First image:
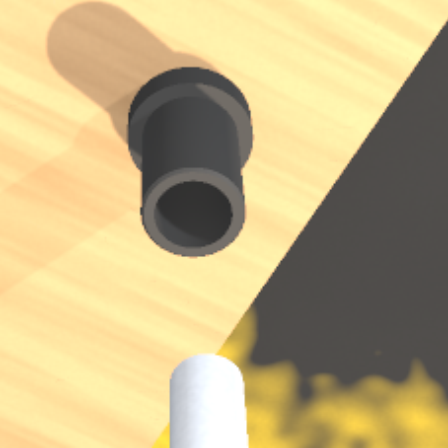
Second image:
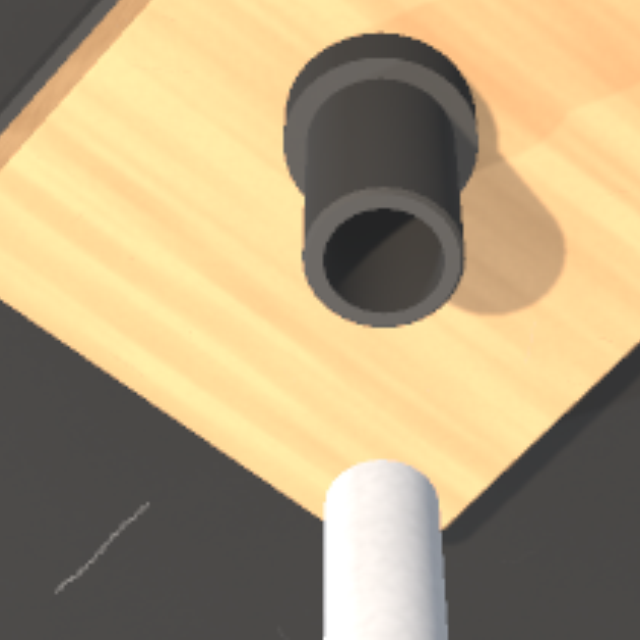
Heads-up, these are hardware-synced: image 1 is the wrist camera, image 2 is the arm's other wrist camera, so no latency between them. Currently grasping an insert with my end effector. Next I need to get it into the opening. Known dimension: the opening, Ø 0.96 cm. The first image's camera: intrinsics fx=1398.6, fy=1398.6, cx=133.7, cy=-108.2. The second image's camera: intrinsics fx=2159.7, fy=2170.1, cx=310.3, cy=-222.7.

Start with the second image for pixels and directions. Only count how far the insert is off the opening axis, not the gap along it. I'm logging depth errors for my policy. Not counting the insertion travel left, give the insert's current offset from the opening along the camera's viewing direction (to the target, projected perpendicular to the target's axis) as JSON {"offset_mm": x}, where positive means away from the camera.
{"offset_mm": -0.7}

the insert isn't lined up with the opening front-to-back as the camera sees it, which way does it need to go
back, away from the camera
